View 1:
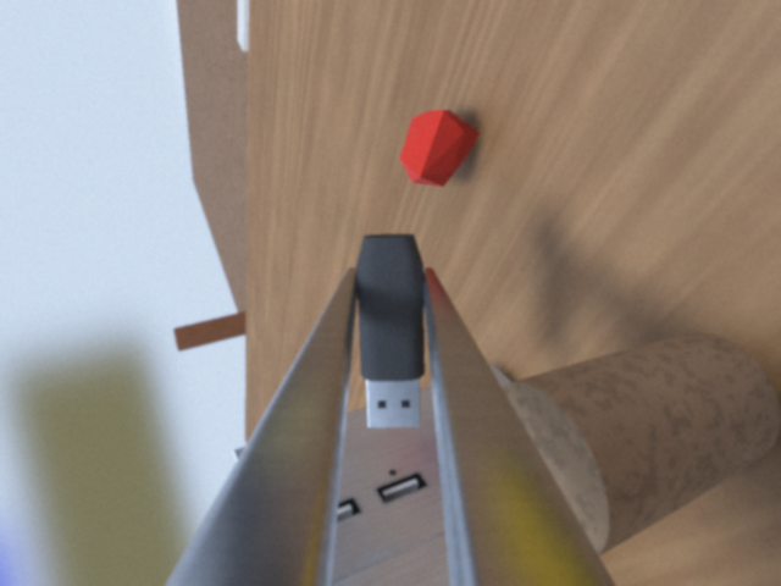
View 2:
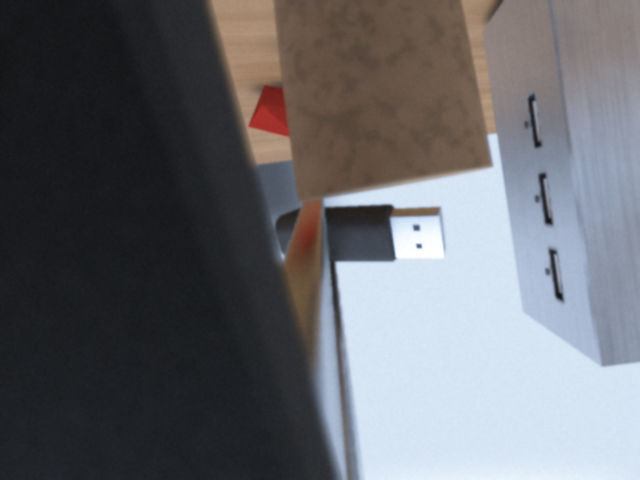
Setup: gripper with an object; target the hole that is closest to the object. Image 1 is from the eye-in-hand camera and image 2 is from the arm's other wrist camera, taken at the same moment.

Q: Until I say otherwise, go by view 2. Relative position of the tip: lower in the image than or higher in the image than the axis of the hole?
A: Lower
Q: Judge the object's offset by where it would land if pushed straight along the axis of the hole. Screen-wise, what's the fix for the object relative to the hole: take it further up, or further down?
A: Take it further up on the screen.
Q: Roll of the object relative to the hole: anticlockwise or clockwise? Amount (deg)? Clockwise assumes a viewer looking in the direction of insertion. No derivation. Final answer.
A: Clockwise, 26°
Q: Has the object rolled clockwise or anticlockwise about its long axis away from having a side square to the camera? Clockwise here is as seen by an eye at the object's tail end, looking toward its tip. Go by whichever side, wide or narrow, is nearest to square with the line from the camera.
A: Clockwise
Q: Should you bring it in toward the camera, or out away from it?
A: Out away from it
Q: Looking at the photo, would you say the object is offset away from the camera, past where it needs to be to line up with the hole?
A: No
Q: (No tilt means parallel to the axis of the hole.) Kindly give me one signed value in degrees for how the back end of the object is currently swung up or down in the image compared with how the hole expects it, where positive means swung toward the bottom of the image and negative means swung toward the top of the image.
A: -8°
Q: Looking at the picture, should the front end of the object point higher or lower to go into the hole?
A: higher
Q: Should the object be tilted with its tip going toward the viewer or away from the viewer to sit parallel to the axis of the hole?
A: Away
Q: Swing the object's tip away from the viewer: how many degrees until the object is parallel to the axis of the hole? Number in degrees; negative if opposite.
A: +17
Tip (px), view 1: (394, 423)
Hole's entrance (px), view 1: (401, 487)
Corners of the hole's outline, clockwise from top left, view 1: (375, 488), (418, 472), (428, 485), (384, 503)
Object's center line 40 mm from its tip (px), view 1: (389, 251)
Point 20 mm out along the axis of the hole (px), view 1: (402, 429)
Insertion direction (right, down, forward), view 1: [0.00, 0.87, 0.50]
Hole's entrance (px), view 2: (545, 198)
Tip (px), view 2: (442, 232)
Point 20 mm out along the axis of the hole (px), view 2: (462, 212)
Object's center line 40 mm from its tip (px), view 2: (293, 234)
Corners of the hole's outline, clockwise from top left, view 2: (538, 173), (545, 172), (553, 225), (545, 224)
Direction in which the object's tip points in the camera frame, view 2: [0.92, -0.01, -0.38]
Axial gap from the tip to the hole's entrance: 25.8 mm
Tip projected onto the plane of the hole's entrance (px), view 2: (552, 214)
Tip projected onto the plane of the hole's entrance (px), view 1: (394, 500)
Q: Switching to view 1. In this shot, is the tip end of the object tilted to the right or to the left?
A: It's tilted to the right.
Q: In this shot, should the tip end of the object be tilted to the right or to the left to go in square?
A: It should be tilted to the left.
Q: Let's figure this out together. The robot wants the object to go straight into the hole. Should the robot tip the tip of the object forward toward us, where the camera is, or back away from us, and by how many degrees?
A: Back away from us, 19 degrees.
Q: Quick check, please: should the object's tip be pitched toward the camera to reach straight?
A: No
